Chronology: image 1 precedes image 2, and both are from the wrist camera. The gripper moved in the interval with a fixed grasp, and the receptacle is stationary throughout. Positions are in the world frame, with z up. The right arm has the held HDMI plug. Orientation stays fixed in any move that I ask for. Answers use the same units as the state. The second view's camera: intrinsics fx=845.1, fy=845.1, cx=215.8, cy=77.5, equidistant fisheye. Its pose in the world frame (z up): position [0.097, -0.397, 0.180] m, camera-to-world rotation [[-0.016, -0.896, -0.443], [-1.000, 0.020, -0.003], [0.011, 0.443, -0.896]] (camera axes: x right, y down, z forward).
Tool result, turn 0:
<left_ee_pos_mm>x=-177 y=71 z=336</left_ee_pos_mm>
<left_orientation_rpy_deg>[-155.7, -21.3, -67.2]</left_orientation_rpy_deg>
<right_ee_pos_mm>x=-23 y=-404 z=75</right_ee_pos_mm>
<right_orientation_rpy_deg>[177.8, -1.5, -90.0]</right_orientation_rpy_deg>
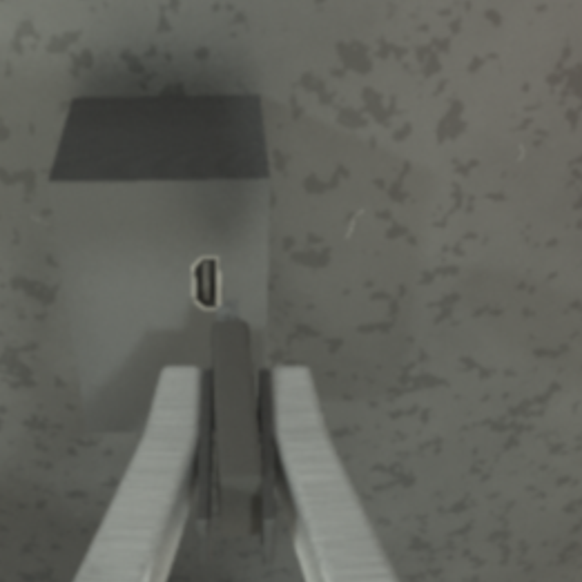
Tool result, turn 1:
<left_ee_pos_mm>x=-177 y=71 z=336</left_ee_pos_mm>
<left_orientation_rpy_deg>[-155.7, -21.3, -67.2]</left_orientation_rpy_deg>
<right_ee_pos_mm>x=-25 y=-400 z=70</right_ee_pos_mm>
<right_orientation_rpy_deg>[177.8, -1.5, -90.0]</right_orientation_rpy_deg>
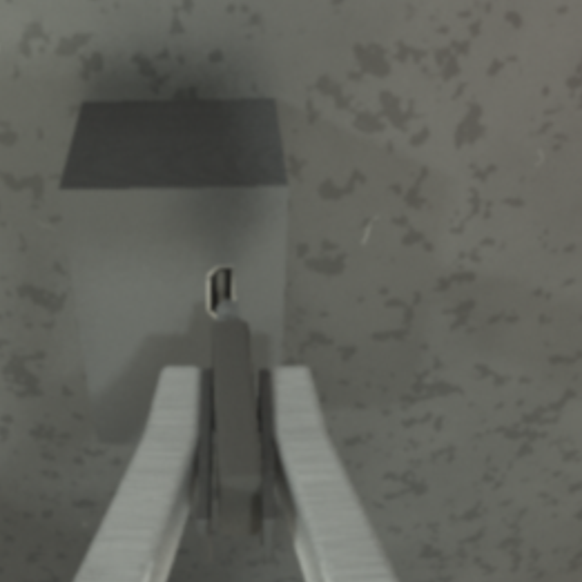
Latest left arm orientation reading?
[-155.7, -21.3, -67.2]

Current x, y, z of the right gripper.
x=-25 y=-400 z=70
